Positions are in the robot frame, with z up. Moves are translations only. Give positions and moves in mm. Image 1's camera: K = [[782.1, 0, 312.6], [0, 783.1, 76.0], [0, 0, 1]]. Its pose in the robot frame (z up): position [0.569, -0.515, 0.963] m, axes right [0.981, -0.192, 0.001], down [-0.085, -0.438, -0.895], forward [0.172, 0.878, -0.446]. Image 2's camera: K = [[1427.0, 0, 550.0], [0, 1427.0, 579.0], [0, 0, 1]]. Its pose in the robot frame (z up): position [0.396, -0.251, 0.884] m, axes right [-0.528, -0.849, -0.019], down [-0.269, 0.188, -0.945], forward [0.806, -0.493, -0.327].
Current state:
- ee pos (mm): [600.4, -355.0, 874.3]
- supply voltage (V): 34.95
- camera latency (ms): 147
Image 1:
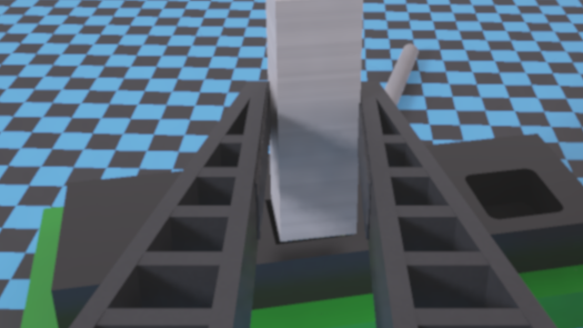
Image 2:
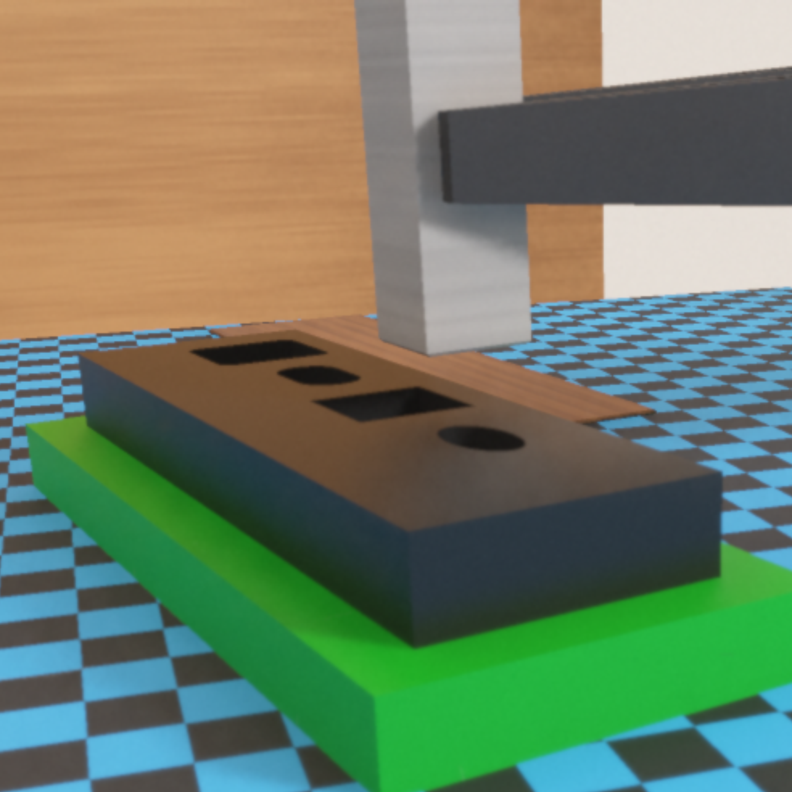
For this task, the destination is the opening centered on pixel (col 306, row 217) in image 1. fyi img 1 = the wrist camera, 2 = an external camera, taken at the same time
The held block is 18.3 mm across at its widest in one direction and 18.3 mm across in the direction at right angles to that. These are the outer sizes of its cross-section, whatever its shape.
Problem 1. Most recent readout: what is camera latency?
147 ms
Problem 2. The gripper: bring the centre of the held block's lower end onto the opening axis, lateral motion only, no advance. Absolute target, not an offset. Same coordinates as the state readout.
[601.1, -343.6, 874.3]
